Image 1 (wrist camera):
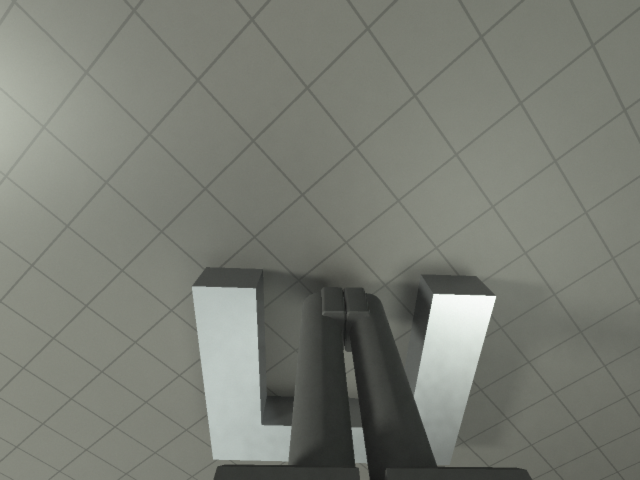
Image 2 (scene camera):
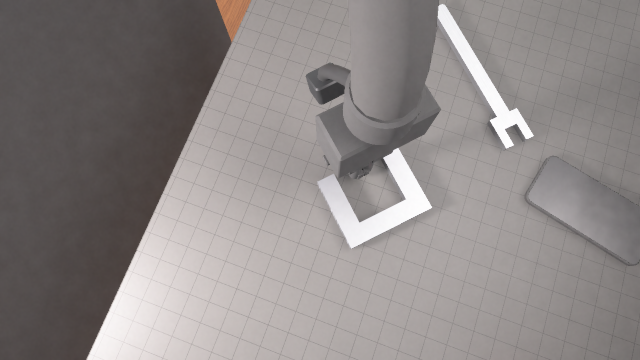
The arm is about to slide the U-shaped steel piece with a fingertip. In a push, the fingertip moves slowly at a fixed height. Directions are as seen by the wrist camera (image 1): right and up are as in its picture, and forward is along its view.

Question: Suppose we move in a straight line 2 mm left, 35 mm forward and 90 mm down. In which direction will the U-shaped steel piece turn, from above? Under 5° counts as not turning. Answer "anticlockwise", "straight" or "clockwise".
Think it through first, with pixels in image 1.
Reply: The push goes from [342, 305] to [333, 472].
In image 1, it goes mostly down.
The center of mass is at [335, 388].
The push's line passes through the center of mass.
Pushing down, through the center of mass, slides it with almost no turn.
Answer: straight

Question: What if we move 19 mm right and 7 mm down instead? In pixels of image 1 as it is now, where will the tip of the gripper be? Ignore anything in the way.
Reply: [391, 323]
